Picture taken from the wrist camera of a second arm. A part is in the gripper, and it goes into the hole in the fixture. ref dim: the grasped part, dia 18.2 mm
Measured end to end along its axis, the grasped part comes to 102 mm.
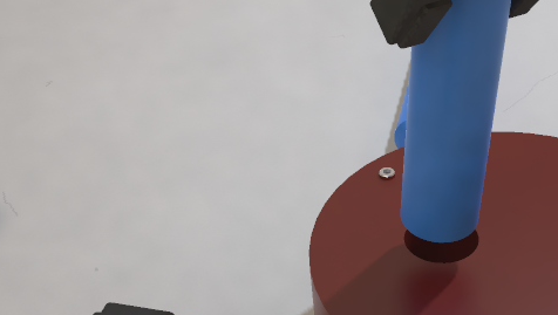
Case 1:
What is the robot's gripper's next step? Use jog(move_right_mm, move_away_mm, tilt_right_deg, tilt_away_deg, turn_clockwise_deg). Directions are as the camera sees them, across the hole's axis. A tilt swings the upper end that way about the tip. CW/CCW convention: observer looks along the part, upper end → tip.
jog(0.8, 5.5, -3, 3, 0)
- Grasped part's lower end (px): [438, 221]
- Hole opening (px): [441, 238]
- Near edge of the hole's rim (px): [440, 263]
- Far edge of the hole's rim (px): [442, 214]
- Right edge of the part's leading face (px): [468, 224]
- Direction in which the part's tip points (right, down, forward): [-0.05, 0.74, 0.67]

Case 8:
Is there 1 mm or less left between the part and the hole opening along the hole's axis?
No
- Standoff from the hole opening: 9.7 mm
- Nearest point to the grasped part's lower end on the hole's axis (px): [442, 207]
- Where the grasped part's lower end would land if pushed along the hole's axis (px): [437, 252]
